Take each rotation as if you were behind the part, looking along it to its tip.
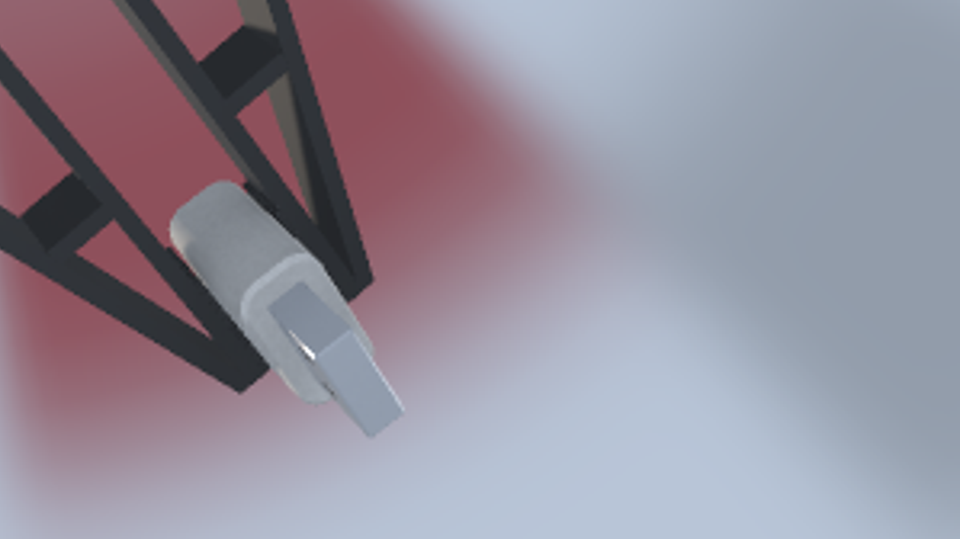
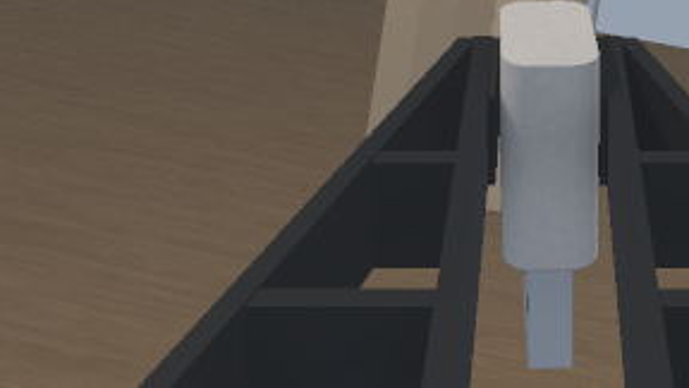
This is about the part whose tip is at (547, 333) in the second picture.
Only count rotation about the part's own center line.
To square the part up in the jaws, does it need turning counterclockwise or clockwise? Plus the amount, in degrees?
Clockwise, 3°
